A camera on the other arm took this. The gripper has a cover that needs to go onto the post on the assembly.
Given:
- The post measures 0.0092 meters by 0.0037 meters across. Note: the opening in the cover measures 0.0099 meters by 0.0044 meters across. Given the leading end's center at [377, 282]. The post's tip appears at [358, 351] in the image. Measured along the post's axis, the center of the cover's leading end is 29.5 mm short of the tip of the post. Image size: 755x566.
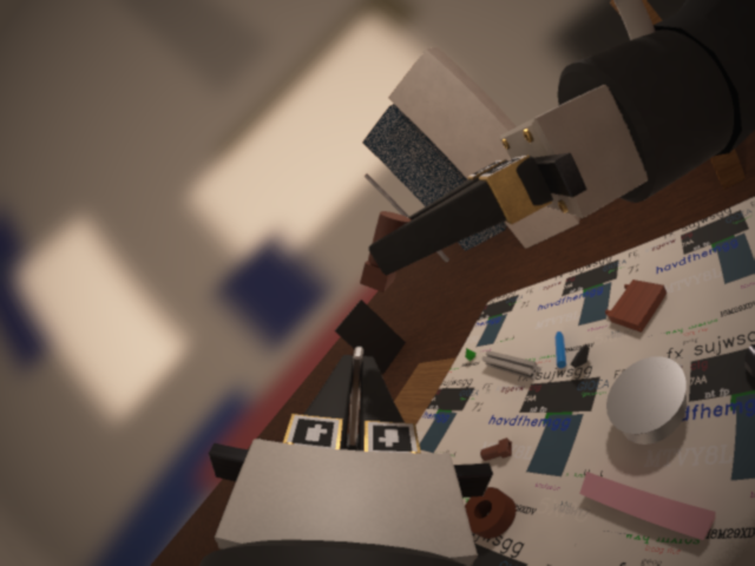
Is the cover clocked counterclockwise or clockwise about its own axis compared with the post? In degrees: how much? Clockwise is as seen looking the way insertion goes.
clockwise, 15°

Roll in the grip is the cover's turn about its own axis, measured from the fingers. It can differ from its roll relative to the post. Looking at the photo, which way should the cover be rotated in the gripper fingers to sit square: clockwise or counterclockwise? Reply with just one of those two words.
counterclockwise

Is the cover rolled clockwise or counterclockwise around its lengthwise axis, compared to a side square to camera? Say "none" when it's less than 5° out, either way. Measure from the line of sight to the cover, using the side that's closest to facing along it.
clockwise

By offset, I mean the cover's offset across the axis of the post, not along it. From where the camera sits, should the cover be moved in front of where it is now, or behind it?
in front

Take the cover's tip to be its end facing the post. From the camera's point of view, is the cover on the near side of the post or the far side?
The far side.
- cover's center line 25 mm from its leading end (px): [392, 226]
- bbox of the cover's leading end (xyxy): [359, 272, 394, 293]
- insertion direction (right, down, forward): [-0.08, 0.93, 0.35]
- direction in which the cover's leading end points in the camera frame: [-0.24, 0.89, 0.39]
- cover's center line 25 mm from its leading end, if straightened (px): [382, 224]
